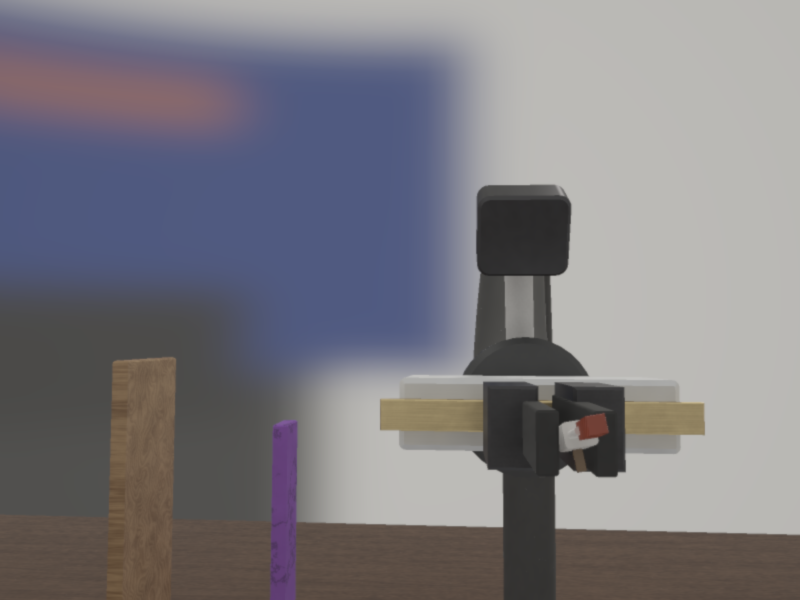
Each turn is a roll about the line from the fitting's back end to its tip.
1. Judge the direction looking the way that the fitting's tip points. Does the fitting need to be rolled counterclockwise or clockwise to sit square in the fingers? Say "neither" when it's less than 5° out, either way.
Counterclockwise

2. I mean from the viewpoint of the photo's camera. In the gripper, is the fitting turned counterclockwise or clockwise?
Counterclockwise
